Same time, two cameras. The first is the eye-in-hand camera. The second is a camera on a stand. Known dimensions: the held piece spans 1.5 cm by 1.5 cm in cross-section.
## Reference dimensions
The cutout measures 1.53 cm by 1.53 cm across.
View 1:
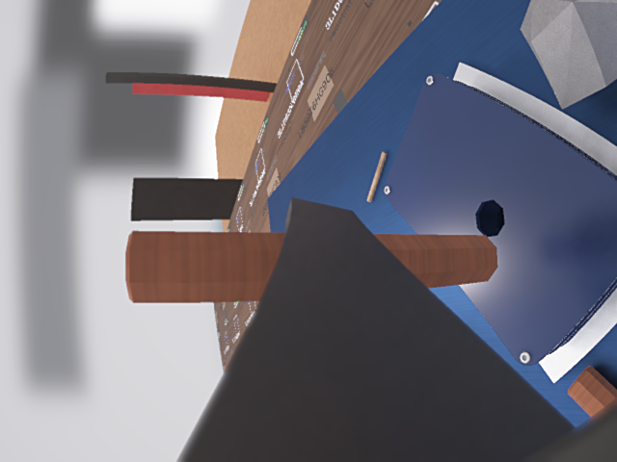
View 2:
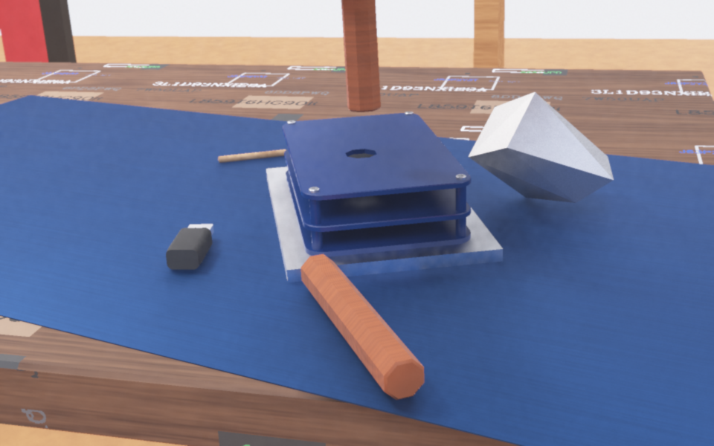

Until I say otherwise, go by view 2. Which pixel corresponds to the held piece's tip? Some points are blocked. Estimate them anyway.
(364, 109)
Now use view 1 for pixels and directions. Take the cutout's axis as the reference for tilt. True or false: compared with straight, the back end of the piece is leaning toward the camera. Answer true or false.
false
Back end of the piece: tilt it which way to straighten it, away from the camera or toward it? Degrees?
Toward the camera, 3°
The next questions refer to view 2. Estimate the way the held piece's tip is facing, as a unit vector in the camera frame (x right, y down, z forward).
[0.06, 0.95, 0.31]
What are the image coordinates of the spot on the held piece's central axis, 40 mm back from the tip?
(359, 23)
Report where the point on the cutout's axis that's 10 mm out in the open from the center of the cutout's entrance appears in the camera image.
(360, 134)
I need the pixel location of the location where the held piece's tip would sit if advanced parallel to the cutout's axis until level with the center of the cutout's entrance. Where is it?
(366, 166)
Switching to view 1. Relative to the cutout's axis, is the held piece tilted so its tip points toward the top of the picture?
no
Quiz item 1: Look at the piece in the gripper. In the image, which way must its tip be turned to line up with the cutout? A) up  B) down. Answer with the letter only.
A
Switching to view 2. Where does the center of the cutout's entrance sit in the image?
(361, 153)
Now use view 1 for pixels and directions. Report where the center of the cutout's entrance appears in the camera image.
(489, 218)
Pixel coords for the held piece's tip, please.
(481, 258)
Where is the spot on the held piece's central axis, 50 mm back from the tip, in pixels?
(351, 264)
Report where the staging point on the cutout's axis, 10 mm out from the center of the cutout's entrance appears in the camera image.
(475, 218)
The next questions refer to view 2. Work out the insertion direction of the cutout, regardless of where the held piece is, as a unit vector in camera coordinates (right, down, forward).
[0.04, 0.93, 0.36]
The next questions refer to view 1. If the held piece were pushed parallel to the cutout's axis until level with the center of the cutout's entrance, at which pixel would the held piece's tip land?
(522, 253)
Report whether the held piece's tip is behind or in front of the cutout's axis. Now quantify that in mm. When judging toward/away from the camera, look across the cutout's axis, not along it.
in front, 15.9 mm
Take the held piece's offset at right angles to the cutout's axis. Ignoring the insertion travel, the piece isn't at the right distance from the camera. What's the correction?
Move it farther from the camera.
